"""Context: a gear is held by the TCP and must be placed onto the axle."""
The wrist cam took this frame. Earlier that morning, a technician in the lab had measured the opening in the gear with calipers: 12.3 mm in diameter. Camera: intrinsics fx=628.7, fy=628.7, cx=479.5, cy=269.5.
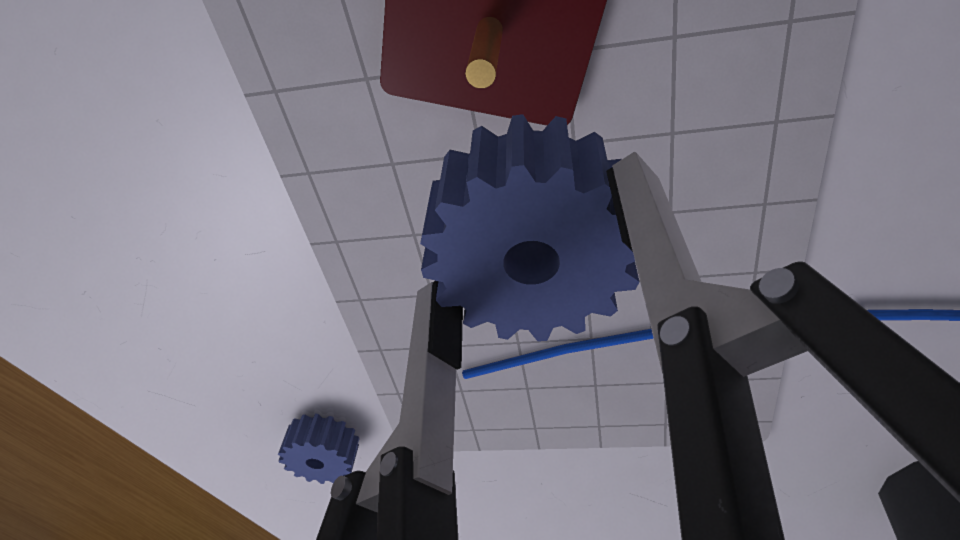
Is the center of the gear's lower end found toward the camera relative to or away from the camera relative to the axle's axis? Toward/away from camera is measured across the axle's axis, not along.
away
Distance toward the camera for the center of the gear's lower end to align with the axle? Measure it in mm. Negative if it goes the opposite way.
3.3
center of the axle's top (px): (480, 74)
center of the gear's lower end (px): (529, 206)
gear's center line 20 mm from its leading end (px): (531, 258)
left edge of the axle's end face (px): (465, 72)
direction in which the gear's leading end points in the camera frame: [0.04, -0.64, 0.77]
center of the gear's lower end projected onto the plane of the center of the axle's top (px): (535, 90)
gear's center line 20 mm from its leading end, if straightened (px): (527, 259)
